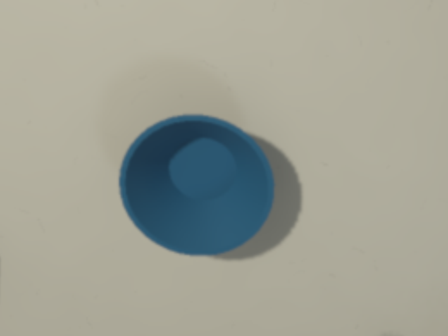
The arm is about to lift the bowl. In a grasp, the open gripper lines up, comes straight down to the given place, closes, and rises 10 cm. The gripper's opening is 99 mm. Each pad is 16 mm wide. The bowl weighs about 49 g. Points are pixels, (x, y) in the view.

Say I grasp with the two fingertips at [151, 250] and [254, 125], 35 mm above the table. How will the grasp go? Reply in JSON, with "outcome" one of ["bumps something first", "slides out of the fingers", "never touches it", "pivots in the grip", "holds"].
{"outcome": "never touches it"}
